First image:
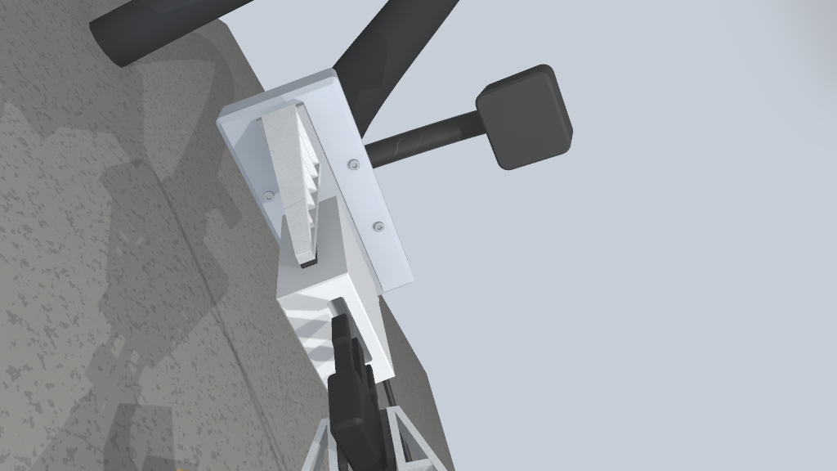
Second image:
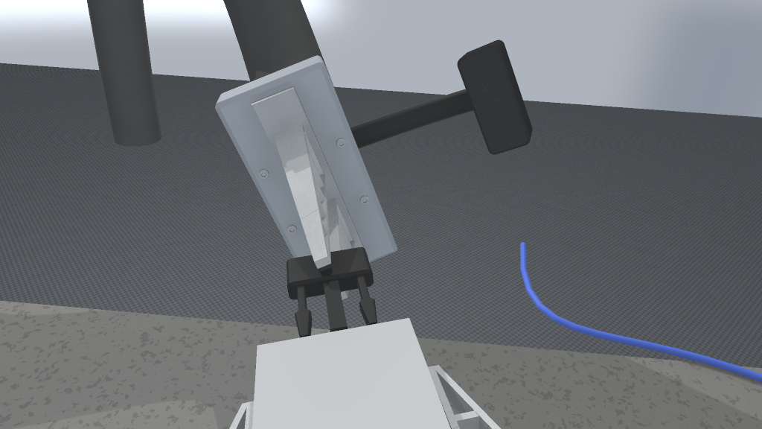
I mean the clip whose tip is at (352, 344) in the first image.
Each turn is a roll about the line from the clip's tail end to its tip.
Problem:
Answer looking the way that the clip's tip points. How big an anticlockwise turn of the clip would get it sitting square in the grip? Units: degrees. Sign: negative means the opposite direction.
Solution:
-15
